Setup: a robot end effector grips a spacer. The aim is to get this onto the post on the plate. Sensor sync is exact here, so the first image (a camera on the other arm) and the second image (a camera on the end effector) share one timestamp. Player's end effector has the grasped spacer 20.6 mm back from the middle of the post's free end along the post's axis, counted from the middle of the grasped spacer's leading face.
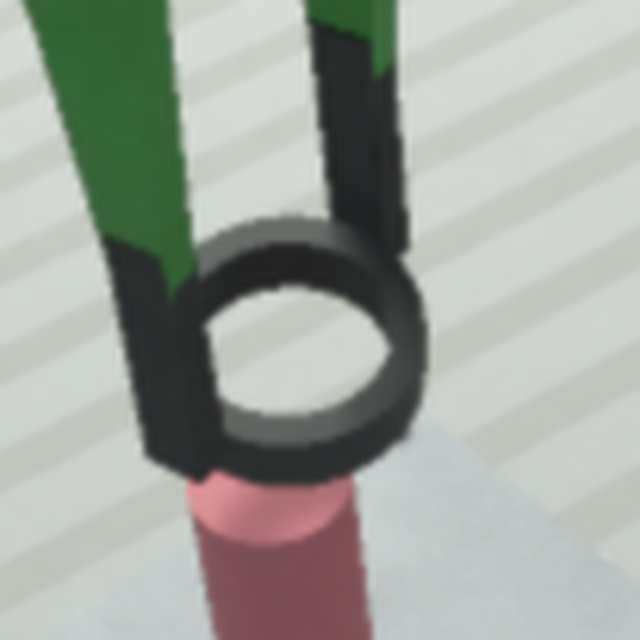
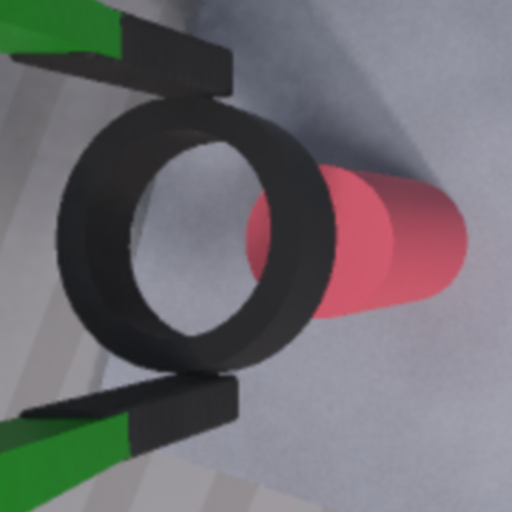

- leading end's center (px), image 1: [289, 372]
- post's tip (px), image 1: [269, 477]
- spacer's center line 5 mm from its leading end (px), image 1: [288, 346]
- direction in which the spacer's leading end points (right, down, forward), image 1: [0.05, 0.65, 0.76]
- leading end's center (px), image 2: [216, 241]
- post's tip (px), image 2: [318, 242]
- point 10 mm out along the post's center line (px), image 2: [292, 242]
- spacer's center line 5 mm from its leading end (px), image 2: [193, 236]
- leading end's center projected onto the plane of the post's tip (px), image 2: [278, 240]
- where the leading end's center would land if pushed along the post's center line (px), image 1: [306, 496]
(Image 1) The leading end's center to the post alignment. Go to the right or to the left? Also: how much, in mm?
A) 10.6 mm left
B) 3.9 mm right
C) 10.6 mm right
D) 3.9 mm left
D
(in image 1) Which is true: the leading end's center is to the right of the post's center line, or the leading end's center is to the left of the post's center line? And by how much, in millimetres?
right, 3.9 mm
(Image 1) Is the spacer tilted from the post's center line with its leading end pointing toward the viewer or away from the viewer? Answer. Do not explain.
away
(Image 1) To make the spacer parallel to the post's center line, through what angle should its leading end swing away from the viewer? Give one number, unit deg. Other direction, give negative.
-9
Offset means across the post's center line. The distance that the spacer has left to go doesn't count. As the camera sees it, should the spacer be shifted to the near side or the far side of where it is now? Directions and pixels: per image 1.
the far side
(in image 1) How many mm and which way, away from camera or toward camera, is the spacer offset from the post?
3.6 mm toward the camera.
